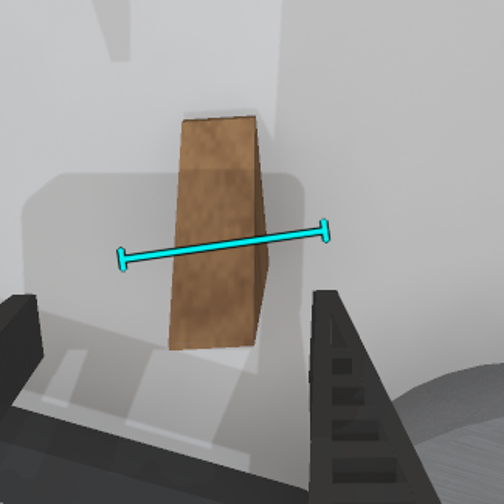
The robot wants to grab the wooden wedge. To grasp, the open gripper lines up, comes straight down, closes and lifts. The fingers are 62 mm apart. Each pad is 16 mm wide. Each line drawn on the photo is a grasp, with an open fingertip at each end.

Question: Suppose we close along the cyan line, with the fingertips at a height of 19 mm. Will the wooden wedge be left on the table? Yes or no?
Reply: No
